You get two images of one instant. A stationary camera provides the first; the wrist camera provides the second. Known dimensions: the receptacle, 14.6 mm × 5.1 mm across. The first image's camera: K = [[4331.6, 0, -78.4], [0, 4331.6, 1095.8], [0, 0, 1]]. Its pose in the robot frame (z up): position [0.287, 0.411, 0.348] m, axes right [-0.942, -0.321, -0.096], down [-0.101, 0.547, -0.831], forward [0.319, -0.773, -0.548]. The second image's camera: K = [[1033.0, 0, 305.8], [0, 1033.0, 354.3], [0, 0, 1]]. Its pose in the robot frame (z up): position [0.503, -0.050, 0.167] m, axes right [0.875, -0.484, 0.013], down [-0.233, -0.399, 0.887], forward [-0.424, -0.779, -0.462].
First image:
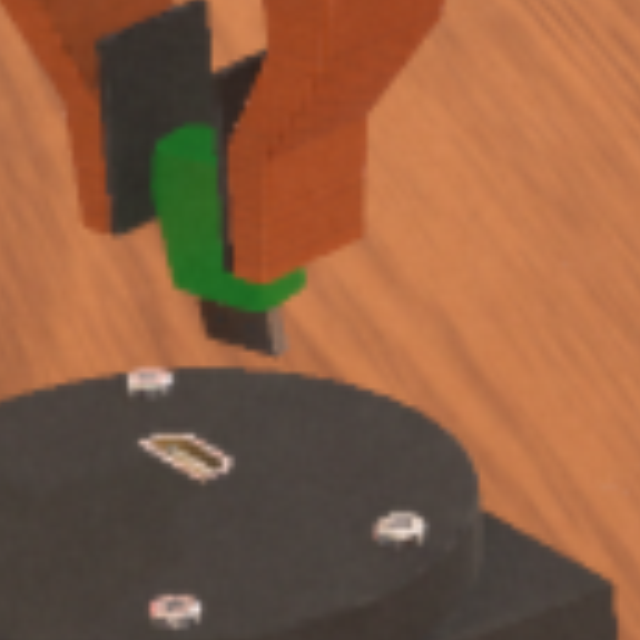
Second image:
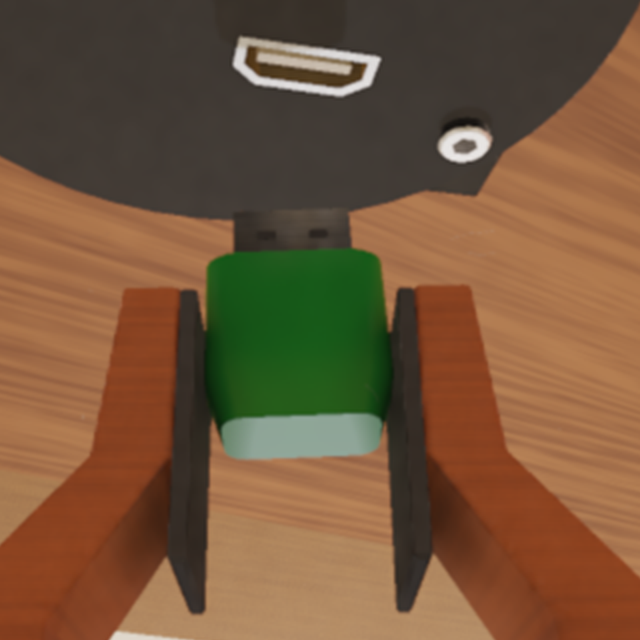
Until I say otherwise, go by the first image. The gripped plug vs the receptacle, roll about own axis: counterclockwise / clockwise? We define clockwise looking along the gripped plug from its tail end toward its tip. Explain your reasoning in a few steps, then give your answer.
Across its tip, its midline runs from (240, 349) to (261, 334)
Matched to the receptacle, that would run from (238, 348) to (264, 335)
So it's rolled about 12° counterclockwise
Final answer: counterclockwise
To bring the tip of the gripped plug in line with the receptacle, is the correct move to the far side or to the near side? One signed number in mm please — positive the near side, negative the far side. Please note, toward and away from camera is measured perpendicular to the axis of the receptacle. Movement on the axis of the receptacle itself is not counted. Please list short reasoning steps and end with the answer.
The first image: tip at (251, 341), receptacle at (189, 454)
The second image: tip at (291, 221), receptacle at (304, 68)
Let g be the gap along the axis, d the offset away from the first image's camera, and s the offset to the right in the first image
s ≈ 9.8 mm
In the first image it looks 15.2 mm out along the axis: 0.91 g + 0.43 d = 15.2
In the second image it looks -1.9 mm across the axis (right is positive): 0.71 d - 0.7 s = -1.9
Solving: g = 13.4 mm, d = 7.0 mm
Final answer: 7.0
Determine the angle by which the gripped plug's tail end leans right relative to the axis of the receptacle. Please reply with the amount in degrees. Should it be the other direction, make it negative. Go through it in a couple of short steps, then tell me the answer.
Tip at (251, 341)
30 mm back along its center line: (212, 152)
If it were straight, that would be at (239, 142)
The difference has a component of 27.8 px left
At about 7.22 px/mm, that's 27.8 / 7.22 = 3.9 mm
Its tail end leans asin(3.9 / 30) = 7° that way, so its tip points right
Final answer: -7
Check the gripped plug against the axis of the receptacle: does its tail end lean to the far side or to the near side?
near side
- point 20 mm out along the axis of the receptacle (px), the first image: (180, 325)
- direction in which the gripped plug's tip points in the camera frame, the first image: [0.23, 0.77, 0.60]
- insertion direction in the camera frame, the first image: [0.10, 0.83, 0.55]
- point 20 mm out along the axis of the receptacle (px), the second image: (306, 206)
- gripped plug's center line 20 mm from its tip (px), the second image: (297, 352)
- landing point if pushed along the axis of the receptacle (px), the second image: (290, 134)
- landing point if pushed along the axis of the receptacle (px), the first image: (256, 428)
